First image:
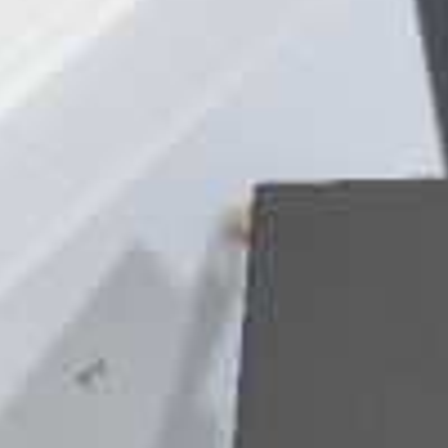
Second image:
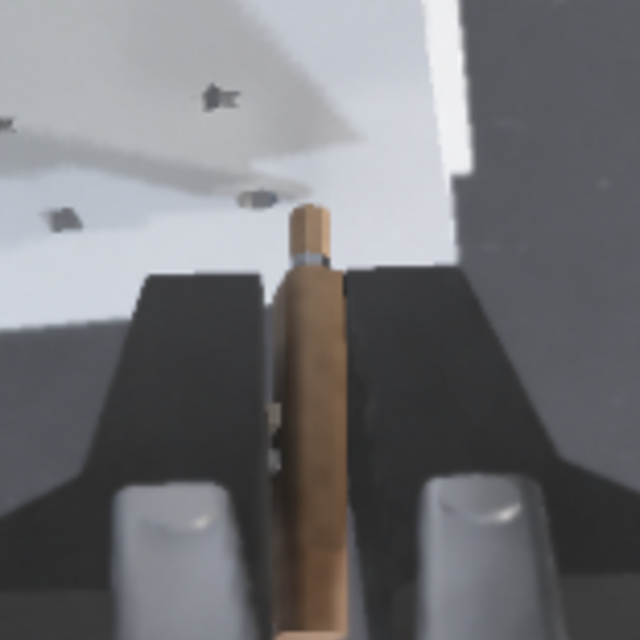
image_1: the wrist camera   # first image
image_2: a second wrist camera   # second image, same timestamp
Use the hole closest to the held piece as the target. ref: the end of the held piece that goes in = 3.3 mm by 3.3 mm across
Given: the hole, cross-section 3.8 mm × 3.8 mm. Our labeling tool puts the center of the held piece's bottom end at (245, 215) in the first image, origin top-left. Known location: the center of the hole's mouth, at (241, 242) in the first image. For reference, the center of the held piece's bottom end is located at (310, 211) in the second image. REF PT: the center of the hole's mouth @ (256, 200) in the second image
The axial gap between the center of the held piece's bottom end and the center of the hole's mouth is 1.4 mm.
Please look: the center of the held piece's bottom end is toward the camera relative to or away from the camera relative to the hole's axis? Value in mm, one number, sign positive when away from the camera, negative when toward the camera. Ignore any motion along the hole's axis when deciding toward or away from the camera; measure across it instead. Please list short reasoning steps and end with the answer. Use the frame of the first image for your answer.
The first image: tip at (245, 215), hole at (241, 242)
The second image: tip at (310, 211), hole at (256, 200)
Let g be the gap along the axis, d the offset away from the first image's camera, and s the offset downward in the first image
s ≈ -2.0 mm
In the first image it looks -1.1 mm out along the axis: 0.84 g + 0.54 d = -1.1
In the second image it looks 4.6 mm across the axis (right is positive): -0.87 d - 0.49 s = 4.6
Solving: g = 1.4 mm, d = -4.2 mm
Answer: -4.2
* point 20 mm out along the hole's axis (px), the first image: (408, 365)
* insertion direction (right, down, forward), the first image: [-0.70, -0.54, 0.47]
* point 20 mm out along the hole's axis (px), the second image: (263, 418)
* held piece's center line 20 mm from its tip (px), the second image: (308, 435)
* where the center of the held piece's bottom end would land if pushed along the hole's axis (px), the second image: (309, 196)
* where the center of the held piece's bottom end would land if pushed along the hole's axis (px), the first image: (233, 207)
